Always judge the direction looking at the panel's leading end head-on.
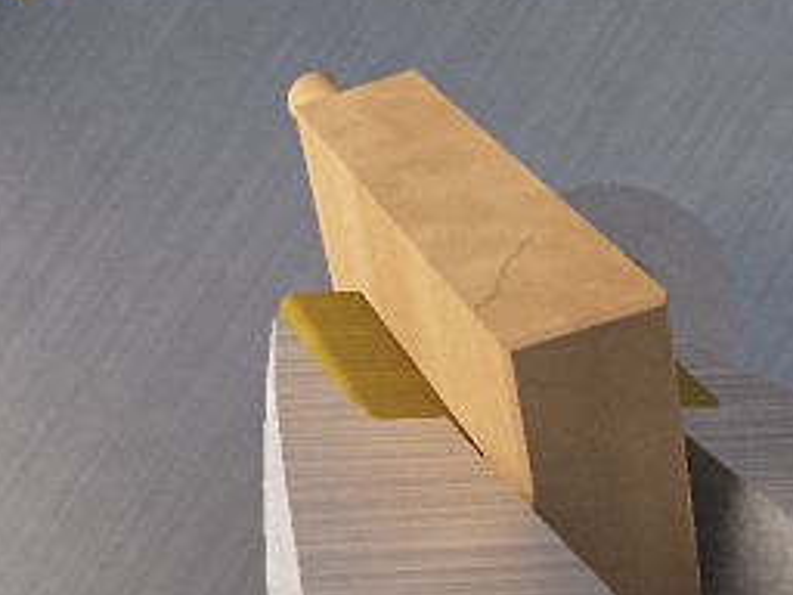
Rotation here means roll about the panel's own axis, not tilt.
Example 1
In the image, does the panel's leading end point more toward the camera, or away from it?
away
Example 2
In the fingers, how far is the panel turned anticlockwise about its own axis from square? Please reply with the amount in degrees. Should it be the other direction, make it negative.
-17
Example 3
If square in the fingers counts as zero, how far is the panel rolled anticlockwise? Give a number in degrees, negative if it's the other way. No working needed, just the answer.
-17
